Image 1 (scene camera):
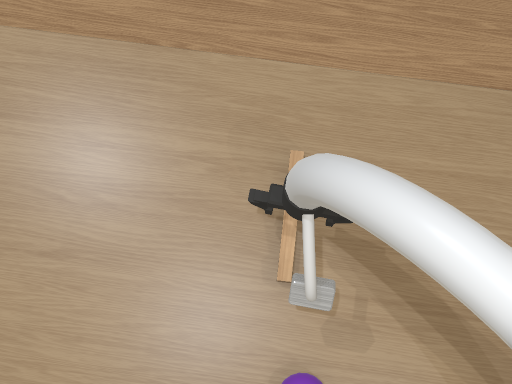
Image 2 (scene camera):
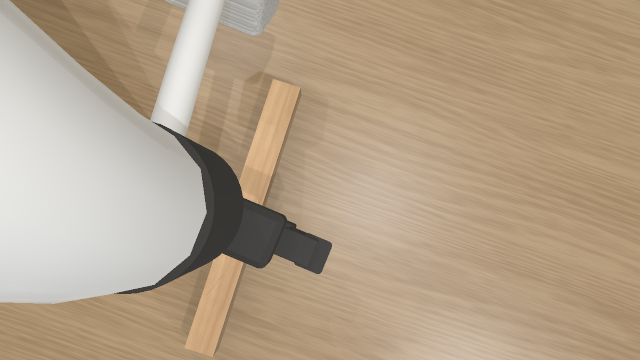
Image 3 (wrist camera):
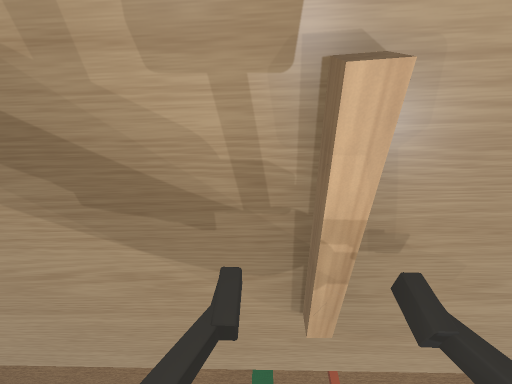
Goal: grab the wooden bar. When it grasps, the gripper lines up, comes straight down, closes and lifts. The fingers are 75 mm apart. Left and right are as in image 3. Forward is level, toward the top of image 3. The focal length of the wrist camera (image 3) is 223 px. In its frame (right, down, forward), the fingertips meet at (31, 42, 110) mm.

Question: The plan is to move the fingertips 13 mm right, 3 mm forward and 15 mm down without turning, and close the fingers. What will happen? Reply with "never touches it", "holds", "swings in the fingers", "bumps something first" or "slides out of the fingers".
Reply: holds

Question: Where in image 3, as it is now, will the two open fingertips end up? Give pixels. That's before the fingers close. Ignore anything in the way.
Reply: (268, 249) and (408, 253)

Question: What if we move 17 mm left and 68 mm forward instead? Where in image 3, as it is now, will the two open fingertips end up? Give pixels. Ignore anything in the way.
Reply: (182, 150) and (419, 155)

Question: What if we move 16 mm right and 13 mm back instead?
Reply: (273, 290) and (416, 295)

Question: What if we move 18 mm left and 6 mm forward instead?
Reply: (204, 268) and (360, 272)

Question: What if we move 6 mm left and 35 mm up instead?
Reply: (218, 360) and (423, 367)

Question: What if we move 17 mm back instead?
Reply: (243, 294) and (383, 298)
